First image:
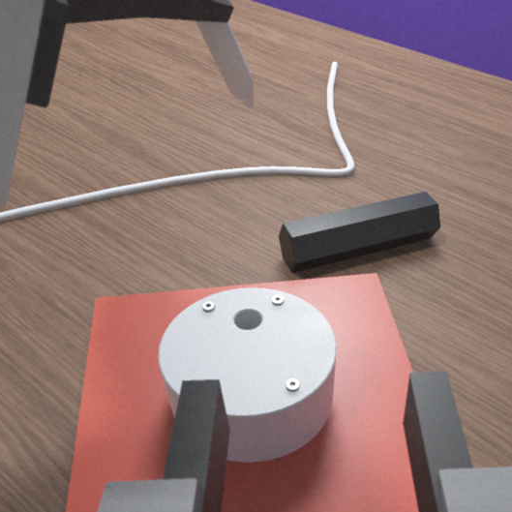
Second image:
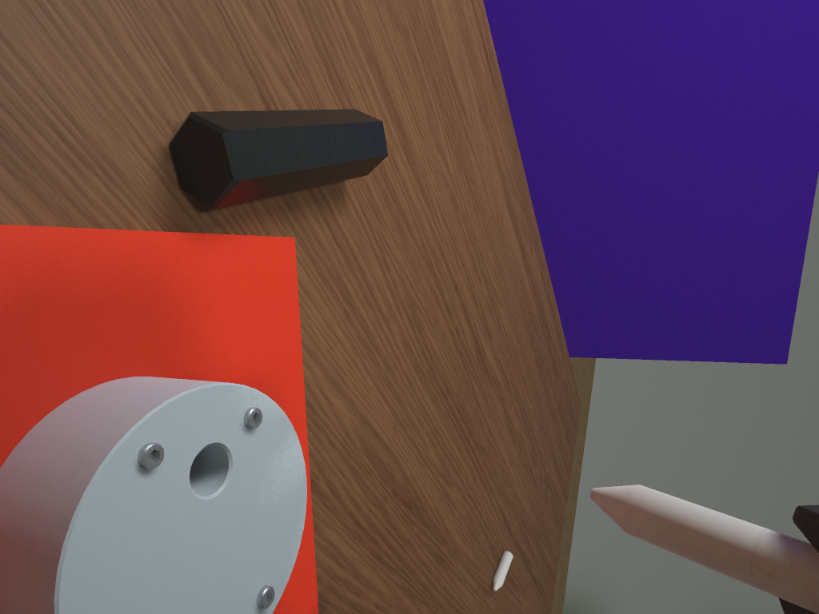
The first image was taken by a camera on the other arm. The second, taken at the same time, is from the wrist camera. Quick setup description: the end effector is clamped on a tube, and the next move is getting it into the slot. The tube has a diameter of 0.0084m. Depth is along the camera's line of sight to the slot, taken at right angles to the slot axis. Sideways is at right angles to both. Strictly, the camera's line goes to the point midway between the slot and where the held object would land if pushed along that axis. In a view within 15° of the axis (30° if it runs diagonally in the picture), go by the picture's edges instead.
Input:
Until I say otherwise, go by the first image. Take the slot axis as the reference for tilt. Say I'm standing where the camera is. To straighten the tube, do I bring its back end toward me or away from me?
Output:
Away
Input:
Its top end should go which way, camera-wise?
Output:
Away from the camera.
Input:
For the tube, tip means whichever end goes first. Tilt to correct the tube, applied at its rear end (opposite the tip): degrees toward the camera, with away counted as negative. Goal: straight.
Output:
-5°
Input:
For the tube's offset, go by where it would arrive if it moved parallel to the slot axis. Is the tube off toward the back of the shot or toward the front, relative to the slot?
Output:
Toward the back
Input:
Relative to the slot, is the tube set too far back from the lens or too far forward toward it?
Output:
Too far back from the lens, 5 mm.
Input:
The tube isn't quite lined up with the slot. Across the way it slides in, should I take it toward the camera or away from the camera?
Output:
toward
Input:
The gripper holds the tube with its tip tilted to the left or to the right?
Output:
The tip is tilted to the right.
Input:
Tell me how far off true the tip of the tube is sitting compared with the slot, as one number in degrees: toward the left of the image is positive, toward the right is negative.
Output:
-21°
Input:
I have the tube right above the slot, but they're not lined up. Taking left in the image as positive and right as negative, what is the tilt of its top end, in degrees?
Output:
21°
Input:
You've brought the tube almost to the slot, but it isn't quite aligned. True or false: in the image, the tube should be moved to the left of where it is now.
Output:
True
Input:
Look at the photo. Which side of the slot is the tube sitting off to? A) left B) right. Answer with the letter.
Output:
B
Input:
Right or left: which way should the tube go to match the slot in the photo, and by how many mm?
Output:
Left, 7 mm
